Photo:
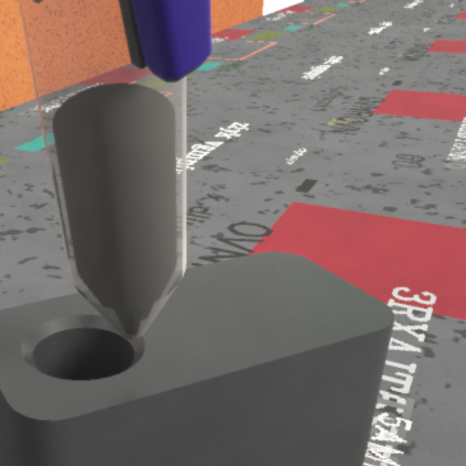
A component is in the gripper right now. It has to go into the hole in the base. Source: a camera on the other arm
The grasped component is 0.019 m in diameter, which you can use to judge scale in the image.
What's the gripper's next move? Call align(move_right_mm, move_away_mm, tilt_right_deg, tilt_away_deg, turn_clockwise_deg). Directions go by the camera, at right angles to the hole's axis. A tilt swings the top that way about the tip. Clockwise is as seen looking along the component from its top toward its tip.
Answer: align(-9.3, 7.5, 4, 21, 0)

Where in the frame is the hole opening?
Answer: (83, 345)

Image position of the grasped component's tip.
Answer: (132, 328)

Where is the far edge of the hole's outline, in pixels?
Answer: (84, 319)

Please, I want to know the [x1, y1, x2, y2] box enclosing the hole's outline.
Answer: [31, 319, 134, 374]

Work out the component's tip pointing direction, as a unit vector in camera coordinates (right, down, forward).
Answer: [0.10, 0.65, 0.76]

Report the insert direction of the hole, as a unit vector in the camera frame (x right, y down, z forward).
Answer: [0.02, 0.88, 0.48]

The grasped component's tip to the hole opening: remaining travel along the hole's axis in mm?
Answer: 8.0 mm

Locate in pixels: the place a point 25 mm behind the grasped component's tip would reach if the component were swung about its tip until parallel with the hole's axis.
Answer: (133, 196)

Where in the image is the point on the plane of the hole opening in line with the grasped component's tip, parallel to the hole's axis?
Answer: (132, 366)

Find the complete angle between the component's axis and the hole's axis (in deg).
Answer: 21
